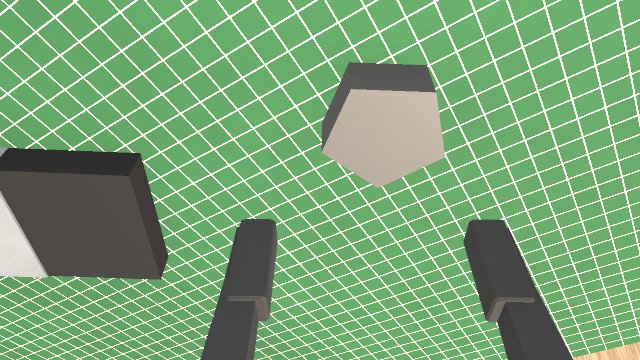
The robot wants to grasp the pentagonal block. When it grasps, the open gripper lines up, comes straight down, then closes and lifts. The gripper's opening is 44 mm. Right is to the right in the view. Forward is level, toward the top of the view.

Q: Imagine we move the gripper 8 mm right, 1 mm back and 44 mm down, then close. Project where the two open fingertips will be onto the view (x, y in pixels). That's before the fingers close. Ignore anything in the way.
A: (315, 127) and (458, 127)

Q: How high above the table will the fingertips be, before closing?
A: 7 mm

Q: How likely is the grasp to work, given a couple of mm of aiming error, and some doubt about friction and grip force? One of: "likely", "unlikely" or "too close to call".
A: likely

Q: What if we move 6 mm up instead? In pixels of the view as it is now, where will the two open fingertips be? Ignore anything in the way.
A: (274, 249) and (471, 249)

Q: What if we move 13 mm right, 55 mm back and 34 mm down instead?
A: (329, 264) and (449, 264)

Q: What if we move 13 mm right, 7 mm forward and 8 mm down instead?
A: (331, 185) and (518, 185)

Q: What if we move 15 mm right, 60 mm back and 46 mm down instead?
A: (333, 248) and (445, 248)

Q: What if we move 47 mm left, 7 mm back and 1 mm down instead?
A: (87, 245) and (265, 246)

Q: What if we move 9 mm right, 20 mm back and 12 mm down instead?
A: (316, 248) and (472, 248)

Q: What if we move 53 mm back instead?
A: (287, 346) and (429, 347)
